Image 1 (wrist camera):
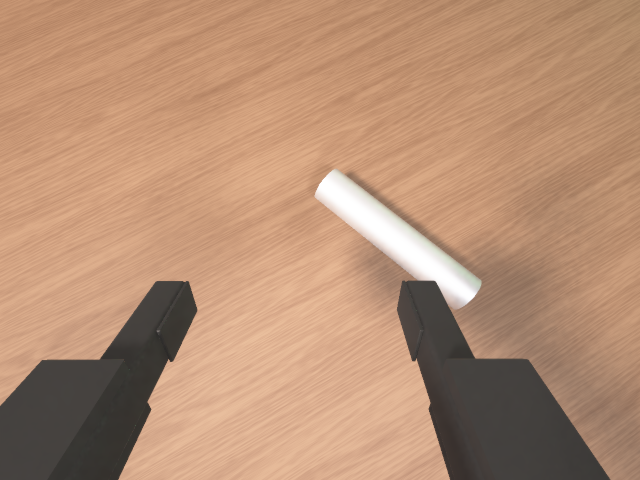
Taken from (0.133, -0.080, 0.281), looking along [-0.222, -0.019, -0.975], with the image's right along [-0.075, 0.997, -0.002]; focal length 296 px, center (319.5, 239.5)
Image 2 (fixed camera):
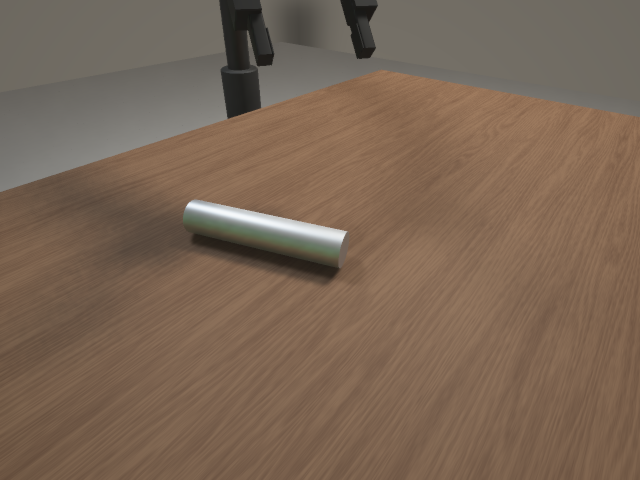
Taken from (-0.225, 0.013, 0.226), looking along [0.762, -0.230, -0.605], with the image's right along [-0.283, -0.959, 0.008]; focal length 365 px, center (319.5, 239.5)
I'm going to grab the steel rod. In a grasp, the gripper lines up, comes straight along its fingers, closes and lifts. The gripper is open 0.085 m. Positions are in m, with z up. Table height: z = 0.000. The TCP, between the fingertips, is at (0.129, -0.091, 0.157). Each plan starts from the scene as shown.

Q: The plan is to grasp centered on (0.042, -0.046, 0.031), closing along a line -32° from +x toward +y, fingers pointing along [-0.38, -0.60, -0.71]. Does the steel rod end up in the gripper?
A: No.

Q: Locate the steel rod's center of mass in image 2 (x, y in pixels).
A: (264, 232)

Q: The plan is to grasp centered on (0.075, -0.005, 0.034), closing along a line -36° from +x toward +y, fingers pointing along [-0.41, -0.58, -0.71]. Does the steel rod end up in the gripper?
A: No

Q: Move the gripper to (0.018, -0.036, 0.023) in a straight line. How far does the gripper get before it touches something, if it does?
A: About 0.170 m
